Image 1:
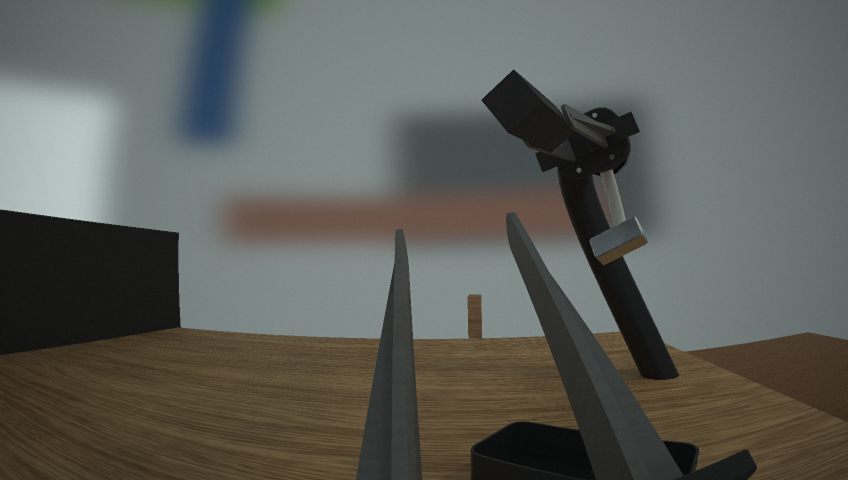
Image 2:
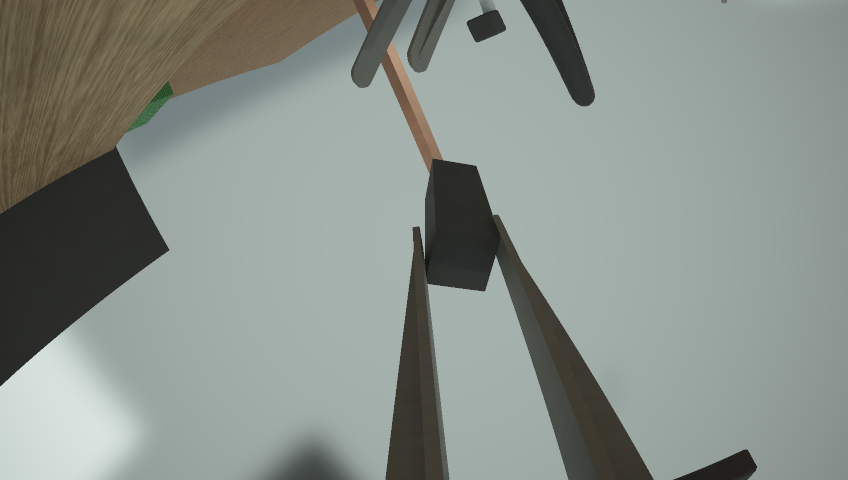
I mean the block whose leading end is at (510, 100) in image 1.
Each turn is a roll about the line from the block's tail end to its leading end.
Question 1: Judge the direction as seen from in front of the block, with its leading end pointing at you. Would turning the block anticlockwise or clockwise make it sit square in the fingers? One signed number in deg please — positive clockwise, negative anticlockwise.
18

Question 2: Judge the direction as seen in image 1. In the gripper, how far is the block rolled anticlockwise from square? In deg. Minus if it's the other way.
18

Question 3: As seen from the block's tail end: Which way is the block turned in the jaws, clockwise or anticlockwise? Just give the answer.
Clockwise

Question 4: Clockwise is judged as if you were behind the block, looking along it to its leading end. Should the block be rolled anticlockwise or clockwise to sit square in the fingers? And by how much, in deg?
18° anticlockwise
